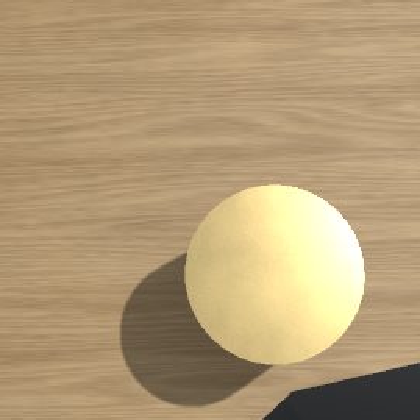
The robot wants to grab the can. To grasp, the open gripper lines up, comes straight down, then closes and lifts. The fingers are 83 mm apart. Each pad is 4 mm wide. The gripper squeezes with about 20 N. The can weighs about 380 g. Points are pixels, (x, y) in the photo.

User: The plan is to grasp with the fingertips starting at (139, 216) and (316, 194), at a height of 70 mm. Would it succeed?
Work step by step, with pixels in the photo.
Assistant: Way in: clear.
The fingers overlap it by 40 mm from their tips.
They meet a corner or a slope.
That's too steep for friction to hold.
Answer: No.
